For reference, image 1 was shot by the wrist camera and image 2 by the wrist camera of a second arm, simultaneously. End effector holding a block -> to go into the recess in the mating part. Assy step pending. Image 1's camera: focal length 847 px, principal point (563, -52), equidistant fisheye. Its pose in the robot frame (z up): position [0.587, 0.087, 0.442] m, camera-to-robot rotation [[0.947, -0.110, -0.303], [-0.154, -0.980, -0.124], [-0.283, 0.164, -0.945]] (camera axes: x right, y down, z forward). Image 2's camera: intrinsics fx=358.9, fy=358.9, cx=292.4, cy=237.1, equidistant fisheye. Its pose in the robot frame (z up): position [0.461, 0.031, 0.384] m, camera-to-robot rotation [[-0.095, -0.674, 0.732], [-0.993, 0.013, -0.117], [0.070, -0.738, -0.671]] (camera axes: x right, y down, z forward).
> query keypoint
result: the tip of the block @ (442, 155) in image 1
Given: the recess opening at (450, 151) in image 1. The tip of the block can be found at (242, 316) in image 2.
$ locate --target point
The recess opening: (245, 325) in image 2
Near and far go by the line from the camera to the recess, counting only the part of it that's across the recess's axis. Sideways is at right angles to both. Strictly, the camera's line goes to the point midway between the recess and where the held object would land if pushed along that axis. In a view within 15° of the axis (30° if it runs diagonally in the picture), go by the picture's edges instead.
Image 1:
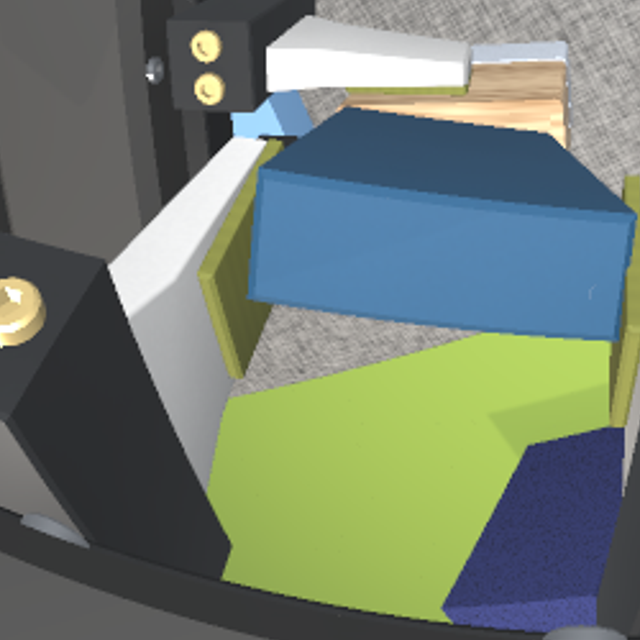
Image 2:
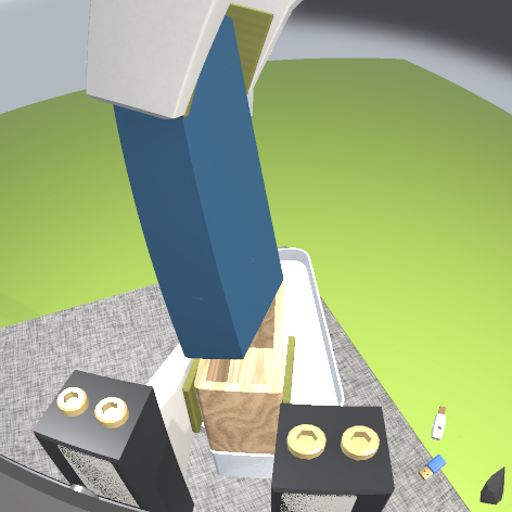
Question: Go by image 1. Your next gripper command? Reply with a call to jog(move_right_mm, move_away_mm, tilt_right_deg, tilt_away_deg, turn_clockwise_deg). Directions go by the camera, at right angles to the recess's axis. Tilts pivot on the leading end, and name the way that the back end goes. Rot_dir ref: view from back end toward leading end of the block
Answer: jog(1.1, 0.3, -3, 16, -11)
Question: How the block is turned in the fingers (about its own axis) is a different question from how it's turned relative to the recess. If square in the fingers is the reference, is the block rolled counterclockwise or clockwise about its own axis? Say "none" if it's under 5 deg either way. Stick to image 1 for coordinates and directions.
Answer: none
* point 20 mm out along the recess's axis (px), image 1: (432, 193)
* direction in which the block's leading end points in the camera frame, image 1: [-0.14, 0.10, 0.99]
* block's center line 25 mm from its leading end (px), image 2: (218, 222)
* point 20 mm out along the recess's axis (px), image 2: (243, 261)
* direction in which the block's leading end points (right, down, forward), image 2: [0.18, 0.94, 0.29]
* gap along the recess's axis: 4 mm
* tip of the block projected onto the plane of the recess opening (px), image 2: (242, 327)
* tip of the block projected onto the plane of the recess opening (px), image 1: (445, 148)
